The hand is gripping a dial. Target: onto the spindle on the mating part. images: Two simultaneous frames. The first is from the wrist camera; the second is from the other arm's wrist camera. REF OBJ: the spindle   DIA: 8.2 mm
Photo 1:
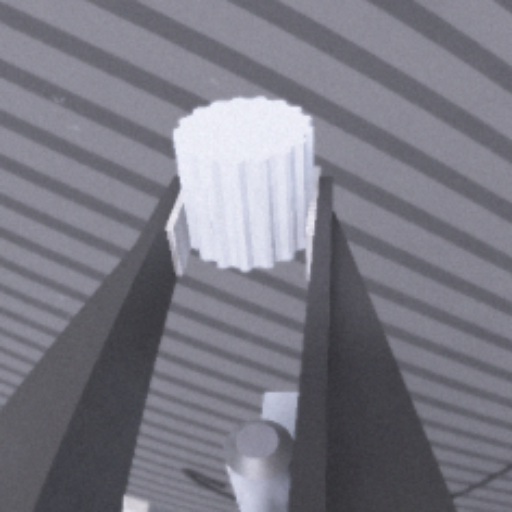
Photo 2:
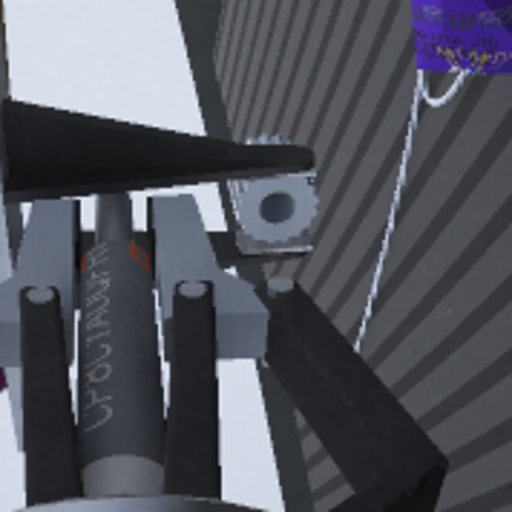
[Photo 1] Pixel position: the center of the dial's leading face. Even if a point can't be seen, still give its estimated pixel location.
(251, 228)
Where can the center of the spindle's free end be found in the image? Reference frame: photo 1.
(257, 440)
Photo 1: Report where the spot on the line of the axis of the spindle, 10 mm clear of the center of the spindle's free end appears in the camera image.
(246, 387)
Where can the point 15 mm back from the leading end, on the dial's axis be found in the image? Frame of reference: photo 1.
(244, 144)
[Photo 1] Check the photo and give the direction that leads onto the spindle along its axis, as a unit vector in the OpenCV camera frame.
[0.01, 0.79, 0.61]
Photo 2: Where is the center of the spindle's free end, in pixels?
(113, 198)
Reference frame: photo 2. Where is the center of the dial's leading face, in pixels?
(277, 207)
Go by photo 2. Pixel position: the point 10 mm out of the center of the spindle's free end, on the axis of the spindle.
(112, 176)
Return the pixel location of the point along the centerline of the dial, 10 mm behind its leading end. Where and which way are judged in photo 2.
(270, 185)
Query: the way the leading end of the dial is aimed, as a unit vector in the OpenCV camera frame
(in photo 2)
[-0.02, 0.43, -0.90]
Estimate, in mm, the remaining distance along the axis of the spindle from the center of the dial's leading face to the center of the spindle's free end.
0.3 mm
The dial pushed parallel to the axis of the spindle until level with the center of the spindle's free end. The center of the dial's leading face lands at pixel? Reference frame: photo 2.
(277, 208)
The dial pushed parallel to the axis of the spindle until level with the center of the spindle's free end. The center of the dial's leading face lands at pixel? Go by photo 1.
(251, 230)
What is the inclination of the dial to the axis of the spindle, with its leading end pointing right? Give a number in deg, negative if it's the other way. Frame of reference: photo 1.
-1
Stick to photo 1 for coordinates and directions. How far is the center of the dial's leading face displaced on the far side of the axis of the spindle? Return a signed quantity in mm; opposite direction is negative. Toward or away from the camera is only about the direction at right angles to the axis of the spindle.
+37.6
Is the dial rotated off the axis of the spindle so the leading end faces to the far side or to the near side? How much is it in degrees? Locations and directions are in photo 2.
Far side, 1°
